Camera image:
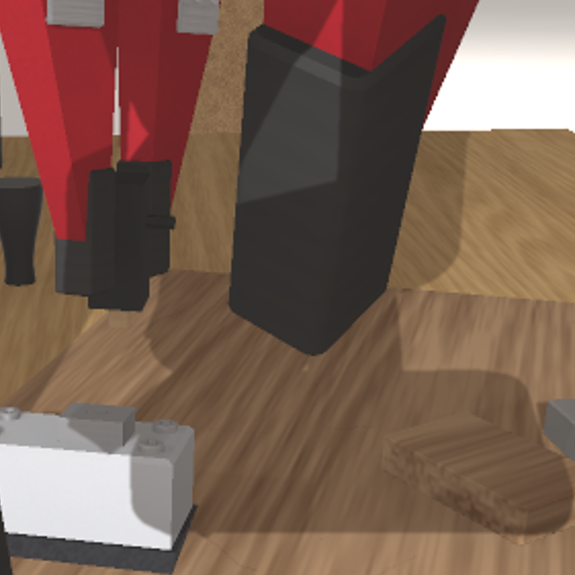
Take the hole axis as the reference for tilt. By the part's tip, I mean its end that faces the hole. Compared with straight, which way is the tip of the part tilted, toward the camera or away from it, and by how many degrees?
Away from the camera, 8.5°
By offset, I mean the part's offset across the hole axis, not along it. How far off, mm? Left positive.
-4.4 mm
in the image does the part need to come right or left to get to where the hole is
left
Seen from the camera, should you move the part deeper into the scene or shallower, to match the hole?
Shallower
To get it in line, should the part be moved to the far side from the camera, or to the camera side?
To the camera side, 3.7 mm.
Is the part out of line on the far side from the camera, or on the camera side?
On the far side from the camera, 3.7 mm.
